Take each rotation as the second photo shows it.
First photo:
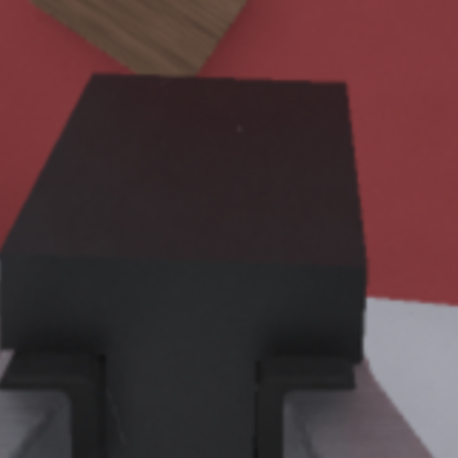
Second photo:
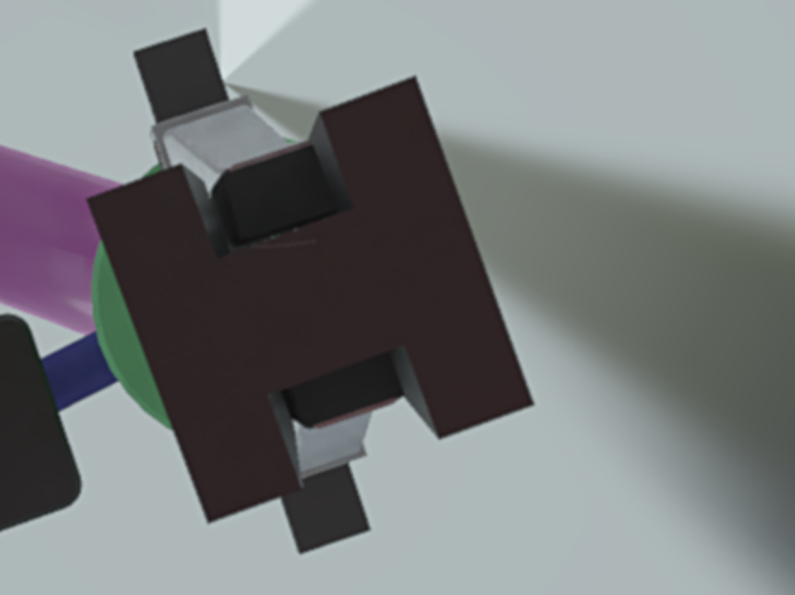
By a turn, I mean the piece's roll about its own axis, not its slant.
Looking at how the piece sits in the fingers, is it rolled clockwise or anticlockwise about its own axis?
Anticlockwise
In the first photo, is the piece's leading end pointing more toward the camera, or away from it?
Away
